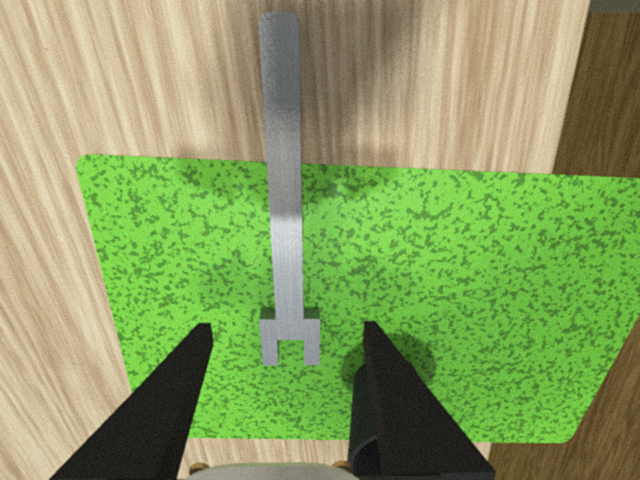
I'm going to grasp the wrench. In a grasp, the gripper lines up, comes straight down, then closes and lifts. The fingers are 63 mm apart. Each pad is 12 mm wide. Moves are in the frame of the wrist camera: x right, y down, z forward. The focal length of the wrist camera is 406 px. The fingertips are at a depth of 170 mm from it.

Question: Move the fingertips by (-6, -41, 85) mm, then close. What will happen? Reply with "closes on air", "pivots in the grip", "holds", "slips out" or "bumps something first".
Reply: holds
